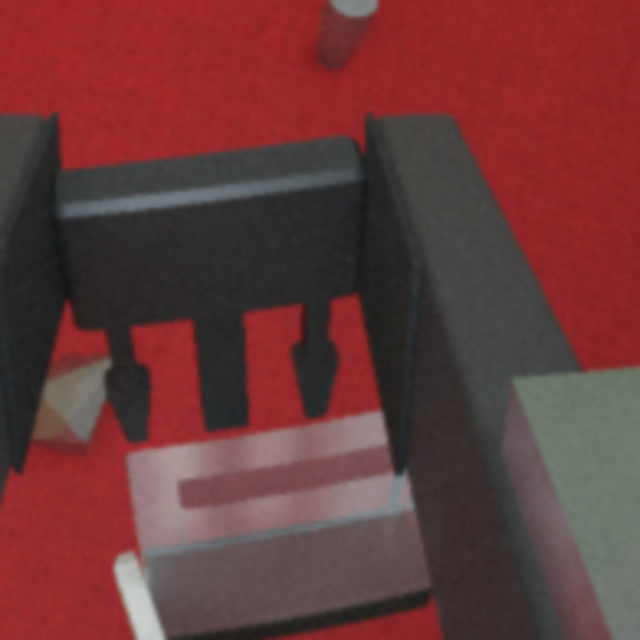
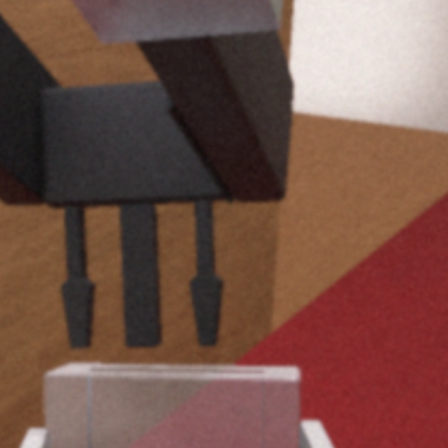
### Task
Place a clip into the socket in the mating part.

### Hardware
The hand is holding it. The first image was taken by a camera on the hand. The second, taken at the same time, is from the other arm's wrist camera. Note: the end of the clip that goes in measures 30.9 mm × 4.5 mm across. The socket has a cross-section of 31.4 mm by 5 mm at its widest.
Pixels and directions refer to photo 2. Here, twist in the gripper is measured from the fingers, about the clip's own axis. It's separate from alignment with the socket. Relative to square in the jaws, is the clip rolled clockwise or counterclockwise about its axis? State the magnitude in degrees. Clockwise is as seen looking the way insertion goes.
counterclockwise, 8°
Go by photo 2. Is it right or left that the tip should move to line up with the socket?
right
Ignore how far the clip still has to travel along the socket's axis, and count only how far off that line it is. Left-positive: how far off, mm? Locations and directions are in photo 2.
6 mm
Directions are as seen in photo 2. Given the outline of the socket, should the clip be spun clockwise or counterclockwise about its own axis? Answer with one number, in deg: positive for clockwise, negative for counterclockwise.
-2
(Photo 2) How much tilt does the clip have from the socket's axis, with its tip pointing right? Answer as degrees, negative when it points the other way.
+2
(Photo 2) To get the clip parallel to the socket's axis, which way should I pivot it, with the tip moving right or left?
left
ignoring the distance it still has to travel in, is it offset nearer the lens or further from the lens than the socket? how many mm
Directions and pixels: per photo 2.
further from the lens, 11 mm
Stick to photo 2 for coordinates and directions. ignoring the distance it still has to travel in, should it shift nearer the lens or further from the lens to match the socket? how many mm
nearer the lens, 11 mm
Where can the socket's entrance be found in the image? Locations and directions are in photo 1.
(292, 477)
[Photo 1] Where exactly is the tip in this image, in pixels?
(225, 418)
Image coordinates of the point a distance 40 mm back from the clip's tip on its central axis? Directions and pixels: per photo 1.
(210, 222)
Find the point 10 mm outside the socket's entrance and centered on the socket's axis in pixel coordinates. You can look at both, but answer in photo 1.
(294, 436)
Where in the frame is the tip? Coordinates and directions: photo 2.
(144, 346)
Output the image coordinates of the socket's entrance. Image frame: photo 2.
(175, 370)
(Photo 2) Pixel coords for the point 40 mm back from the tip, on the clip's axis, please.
(135, 131)
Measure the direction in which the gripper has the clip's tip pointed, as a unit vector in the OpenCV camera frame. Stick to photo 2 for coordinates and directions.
[0.03, 0.99, 0.10]
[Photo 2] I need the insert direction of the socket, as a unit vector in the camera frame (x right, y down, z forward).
[0.00, 1.00, 0.08]
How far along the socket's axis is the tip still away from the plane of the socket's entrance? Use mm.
3 mm
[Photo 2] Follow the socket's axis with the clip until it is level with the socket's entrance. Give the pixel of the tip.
(144, 364)
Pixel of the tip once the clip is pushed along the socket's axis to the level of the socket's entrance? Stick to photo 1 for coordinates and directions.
(225, 432)
